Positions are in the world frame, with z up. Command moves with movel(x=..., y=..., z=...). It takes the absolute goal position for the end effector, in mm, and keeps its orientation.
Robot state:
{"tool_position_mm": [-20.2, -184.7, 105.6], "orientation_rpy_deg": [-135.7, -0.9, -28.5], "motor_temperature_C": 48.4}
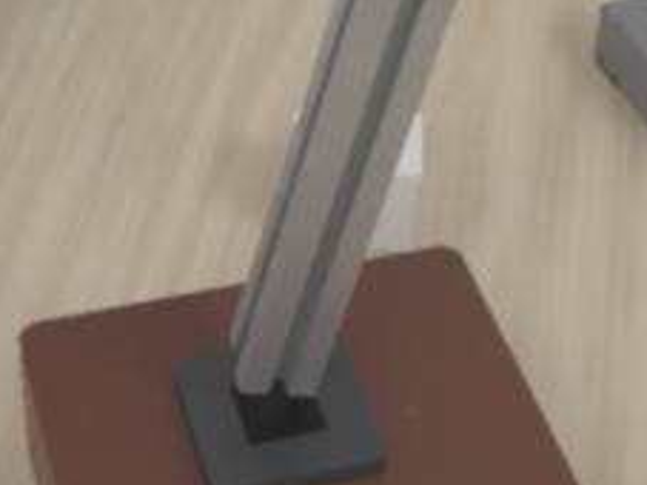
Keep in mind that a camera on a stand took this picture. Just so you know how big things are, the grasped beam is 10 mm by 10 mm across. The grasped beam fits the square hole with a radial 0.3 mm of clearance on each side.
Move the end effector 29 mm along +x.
movel(x=8.8, y=-184.7, z=105.6)
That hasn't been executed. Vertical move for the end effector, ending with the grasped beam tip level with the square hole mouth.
movel(x=-20.2, y=-184.7, z=100.4)
